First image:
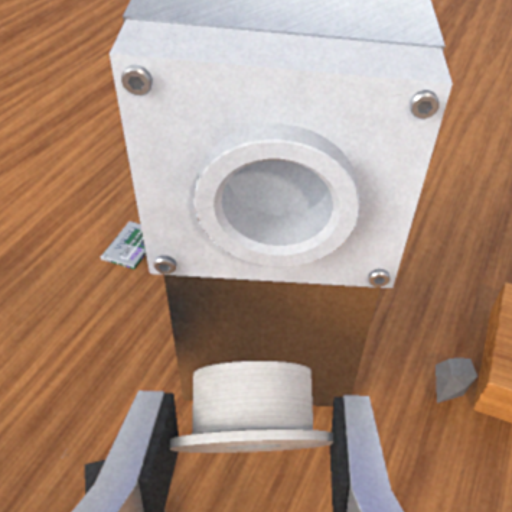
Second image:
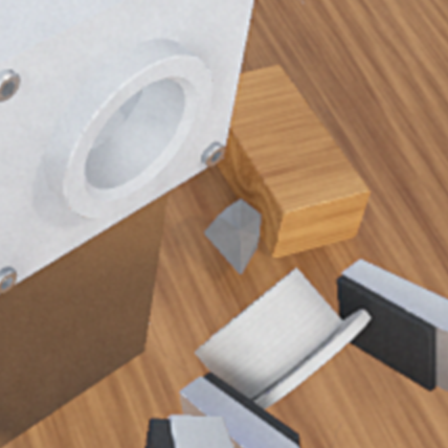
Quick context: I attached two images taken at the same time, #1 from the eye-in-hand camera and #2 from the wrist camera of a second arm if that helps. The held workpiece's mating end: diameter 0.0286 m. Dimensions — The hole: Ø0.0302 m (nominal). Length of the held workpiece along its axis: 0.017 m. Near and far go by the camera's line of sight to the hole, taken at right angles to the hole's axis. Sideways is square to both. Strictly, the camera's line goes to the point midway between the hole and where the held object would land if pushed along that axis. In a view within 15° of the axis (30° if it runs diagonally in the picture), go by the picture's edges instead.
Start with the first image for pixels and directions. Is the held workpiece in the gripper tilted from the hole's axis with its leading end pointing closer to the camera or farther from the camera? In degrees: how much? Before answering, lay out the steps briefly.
If it were straight, the held workpiece would be seen about 57° from end-on
It's seen about 79° from end-on
Its tail end leans 79 - 57 = 22° farther from the camera, so its leading end points closer to the camera
So: 22° closer
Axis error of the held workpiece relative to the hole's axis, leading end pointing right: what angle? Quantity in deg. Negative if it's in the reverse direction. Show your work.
Leading end at [252, 373]
10 mm back along its center line: [253, 414]
If it were straight, that would be at [249, 409]
The difference has a component of 3.6 px right
At about 4.22 px/mm, that's 3.6 / 4.22 = 0.9 mm
Its tail end leans asin(0.9 / 10) = 5° that way, so its leading end points left
So: -5
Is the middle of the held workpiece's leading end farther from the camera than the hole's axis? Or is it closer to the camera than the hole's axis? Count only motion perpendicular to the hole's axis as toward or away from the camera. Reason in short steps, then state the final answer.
The first image: leading end at [252, 373], hole at [277, 210]
The second image: leading end at [245, 310], hole at [141, 140]
Let g be the gap along the axis, d the offset away from the first image's camera, and s the offset to the right in the first image
s ≈ -3.2 mm
In the first image it looks 40.0 mm out along the axis: 0.66 g + 0.75 d + 0.01 s = 40.0
In the second image it looks 41.1 mm out along the axis: 0.87 g + 0.39 d + 0.29 s = 41.1
Solving: g = 40.3 mm, d = 17.9 mm
So: farther
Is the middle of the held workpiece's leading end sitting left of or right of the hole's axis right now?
left
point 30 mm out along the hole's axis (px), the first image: [271, 295]
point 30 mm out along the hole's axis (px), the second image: [236, 220]
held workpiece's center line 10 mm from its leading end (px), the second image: [275, 346]
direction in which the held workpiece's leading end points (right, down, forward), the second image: [-0.62, -0.76, 0.19]
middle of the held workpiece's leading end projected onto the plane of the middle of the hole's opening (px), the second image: [123, 201]
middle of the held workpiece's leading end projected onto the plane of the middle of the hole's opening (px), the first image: [262, 256]
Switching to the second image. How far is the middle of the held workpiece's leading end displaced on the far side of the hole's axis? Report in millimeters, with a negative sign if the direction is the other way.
+12.9
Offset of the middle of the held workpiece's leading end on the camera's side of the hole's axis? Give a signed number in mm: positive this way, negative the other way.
-12.9
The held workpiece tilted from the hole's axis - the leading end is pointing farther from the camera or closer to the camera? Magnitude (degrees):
21° closer
